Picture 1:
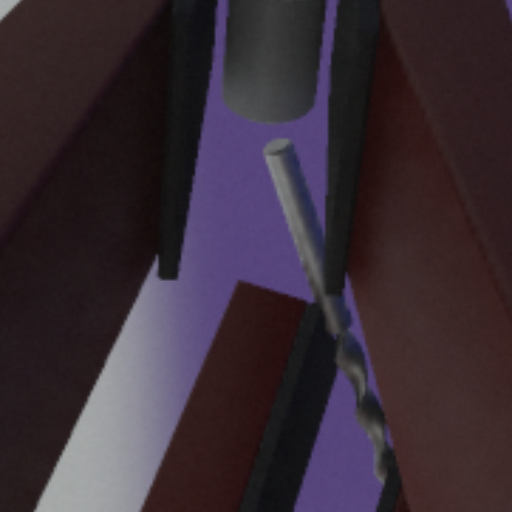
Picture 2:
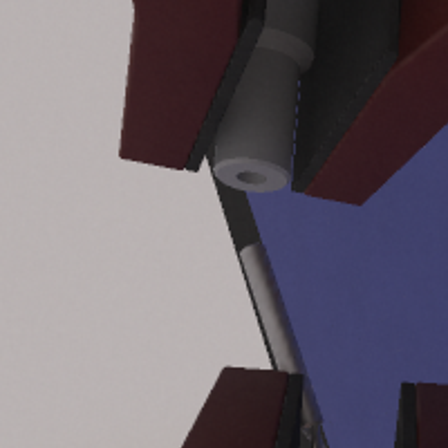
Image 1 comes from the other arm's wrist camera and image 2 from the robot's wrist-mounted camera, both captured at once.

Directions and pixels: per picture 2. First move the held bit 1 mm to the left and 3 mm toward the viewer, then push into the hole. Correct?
Not yet. Tilt the held bit's tail end 23 degrees to the left and 3 degrees away from the viewer, pivoting on its leading end. Then make that move, and slide it straight in.

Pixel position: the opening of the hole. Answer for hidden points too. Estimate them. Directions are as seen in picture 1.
(268, 98)

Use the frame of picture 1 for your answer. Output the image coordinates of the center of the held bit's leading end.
(277, 144)

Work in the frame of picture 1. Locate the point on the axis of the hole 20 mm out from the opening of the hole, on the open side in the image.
(252, 262)

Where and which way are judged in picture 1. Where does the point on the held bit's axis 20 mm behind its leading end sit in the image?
(333, 309)

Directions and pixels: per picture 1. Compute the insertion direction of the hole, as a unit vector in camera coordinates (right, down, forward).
[0.07, -0.85, -0.53]

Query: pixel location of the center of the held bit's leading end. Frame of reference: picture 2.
(251, 248)

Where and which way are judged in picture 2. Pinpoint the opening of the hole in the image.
(251, 178)

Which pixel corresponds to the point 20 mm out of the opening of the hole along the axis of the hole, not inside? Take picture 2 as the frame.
(235, 350)

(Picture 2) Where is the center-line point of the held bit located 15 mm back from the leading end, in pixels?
(292, 369)

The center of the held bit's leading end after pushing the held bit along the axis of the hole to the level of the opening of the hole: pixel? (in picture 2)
(257, 188)

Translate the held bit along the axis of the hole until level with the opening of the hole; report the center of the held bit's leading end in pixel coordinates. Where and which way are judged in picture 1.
(283, 84)

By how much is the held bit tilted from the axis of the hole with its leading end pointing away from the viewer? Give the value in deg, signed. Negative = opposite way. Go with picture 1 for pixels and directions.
7
